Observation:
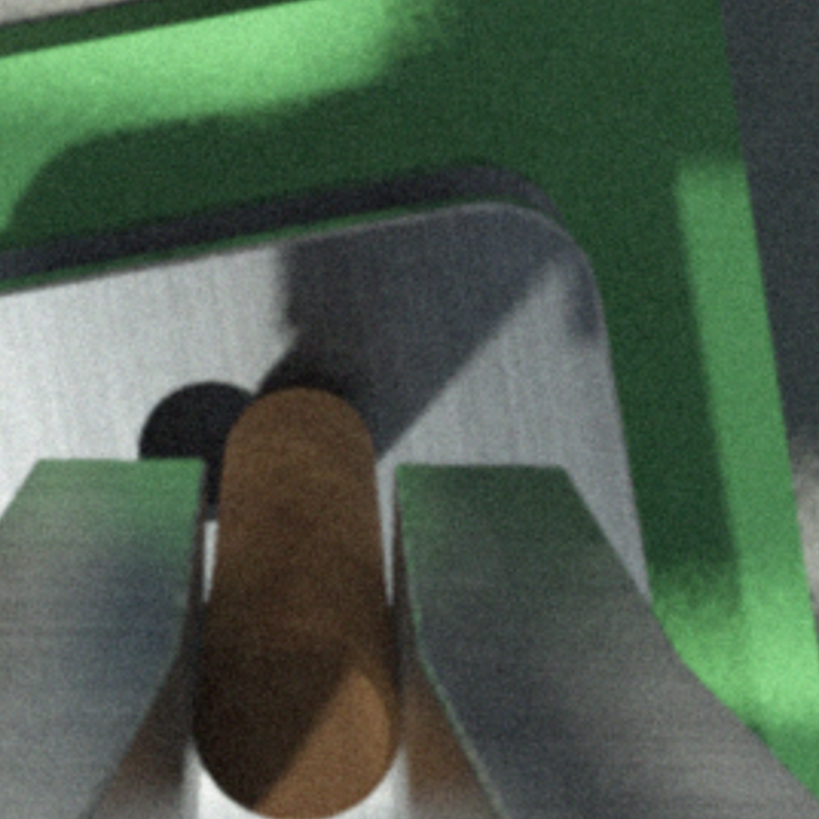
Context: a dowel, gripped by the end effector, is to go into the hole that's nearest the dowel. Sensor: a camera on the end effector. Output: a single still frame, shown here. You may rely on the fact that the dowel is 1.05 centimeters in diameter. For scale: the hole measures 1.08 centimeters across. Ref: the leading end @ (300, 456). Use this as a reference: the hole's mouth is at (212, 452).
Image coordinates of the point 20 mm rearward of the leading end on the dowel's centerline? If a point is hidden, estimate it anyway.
(298, 582)
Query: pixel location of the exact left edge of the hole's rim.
(137, 446)
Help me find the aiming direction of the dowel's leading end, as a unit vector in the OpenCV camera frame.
[0.01, -0.17, 0.99]
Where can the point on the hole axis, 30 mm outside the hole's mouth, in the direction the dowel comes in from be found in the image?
(182, 654)
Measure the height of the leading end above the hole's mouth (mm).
2.6
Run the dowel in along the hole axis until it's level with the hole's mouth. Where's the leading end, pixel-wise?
(300, 443)
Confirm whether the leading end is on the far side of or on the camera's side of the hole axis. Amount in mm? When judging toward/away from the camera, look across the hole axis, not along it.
1.2 mm to the camera's side
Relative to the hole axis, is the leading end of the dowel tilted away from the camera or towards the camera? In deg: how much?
0°
